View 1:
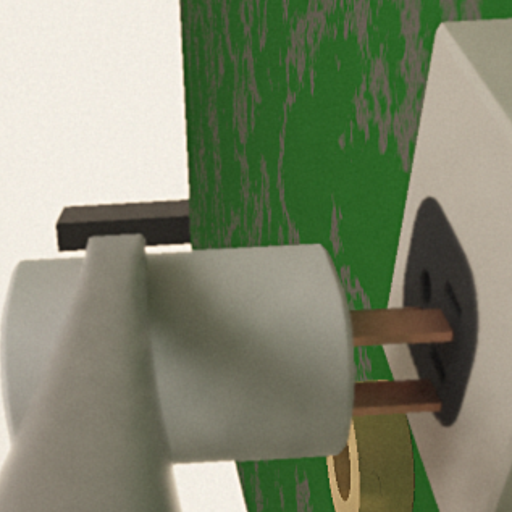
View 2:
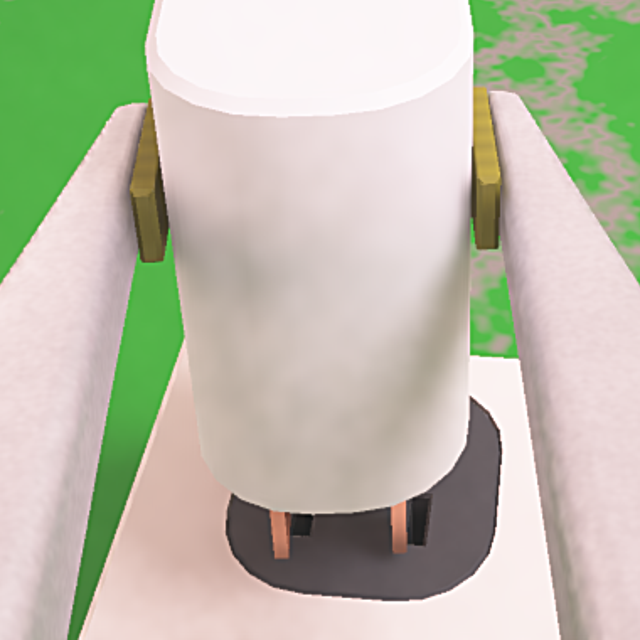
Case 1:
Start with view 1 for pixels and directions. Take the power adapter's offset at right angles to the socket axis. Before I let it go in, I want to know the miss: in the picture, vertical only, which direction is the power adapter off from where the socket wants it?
Down

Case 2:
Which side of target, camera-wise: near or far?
Near.
